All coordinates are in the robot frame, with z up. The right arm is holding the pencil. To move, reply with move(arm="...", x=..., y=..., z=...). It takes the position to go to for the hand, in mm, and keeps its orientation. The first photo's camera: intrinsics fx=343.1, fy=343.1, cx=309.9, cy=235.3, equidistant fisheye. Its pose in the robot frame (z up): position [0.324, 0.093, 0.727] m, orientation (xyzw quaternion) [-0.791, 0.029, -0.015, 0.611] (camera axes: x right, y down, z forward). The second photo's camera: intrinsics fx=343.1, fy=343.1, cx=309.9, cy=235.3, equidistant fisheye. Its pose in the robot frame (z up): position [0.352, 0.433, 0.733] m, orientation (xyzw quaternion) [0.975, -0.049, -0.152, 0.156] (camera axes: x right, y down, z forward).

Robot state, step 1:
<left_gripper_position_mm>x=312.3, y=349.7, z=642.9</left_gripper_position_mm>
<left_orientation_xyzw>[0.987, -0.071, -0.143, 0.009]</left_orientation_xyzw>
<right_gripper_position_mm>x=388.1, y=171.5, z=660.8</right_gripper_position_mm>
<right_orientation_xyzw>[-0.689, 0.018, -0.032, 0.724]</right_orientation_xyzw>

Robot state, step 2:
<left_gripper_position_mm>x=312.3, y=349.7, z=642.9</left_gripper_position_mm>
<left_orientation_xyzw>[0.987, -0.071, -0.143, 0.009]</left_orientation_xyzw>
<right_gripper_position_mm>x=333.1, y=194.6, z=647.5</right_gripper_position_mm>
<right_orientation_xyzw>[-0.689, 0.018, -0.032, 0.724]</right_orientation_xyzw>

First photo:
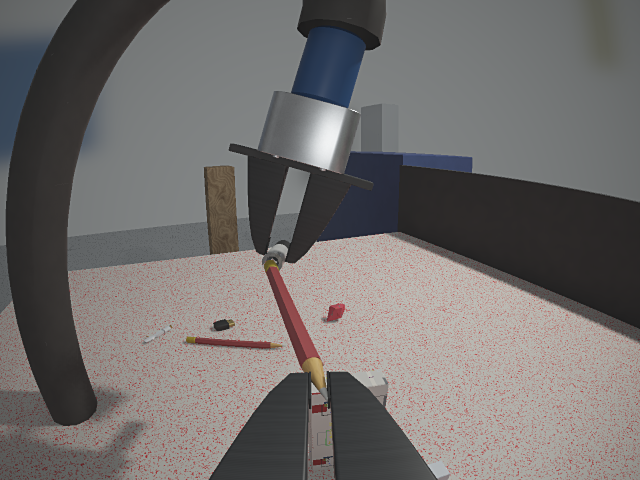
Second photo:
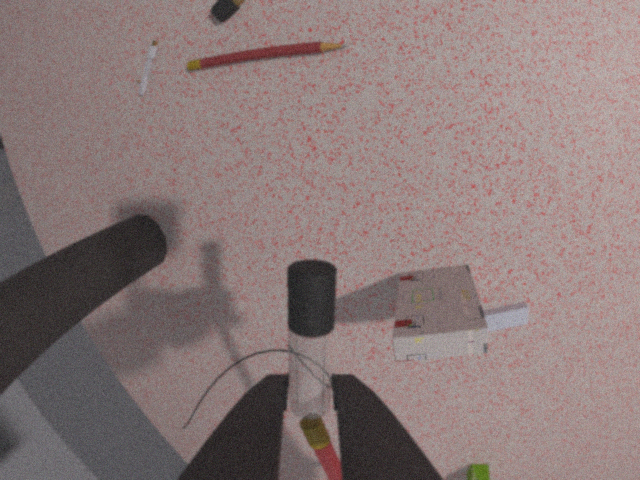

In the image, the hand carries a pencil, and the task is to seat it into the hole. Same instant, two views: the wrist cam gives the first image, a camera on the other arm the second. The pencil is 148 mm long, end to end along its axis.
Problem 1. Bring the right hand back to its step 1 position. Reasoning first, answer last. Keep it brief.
Now at x=333.1, y=194.6, z=647.5
Move by x=55.0, y=-23.1, z=13.3
x: 333.1 + 55.0 = 388.1
y: 194.6 - 23.1 = 171.5
z: 647.5 + 13.3 = 660.8
So: move(arm="right", x=388.1, y=171.5, z=660.8)
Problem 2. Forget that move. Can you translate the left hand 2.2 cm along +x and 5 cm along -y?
move(arm="left", x=334.3, y=299.7, z=642.9)
